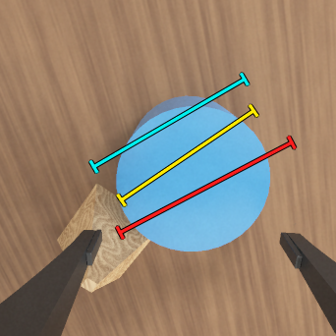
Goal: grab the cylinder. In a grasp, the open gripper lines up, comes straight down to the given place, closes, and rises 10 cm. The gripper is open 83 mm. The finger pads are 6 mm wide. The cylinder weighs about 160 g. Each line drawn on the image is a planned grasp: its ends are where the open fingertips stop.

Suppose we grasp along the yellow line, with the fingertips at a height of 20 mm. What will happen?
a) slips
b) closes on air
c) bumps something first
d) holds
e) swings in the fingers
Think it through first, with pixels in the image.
Open fingertips: (121, 200) and (253, 110)
Way in: clear.
The fingers overlap it by 31 mm from their tips.
Width at the pads: 65 mm
Once gripped, the pads press on it about 5° from head-on.
Weight: about 160 g
Center of mass: (189, 168), 5 mm horizontally from the middle of where it's gripped
The pads can hold that.
Answer: d
